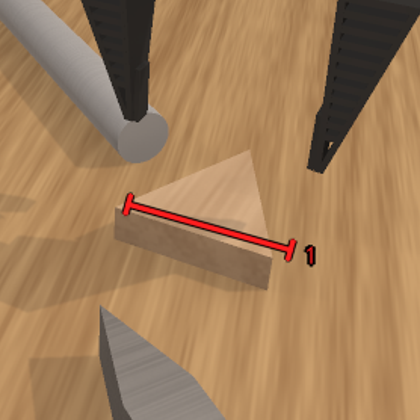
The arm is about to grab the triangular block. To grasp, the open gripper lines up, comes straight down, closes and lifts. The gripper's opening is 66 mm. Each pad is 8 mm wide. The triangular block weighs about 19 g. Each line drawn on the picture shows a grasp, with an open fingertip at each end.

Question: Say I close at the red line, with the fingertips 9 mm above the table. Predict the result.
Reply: It's held firmly, and lifts cleanly.
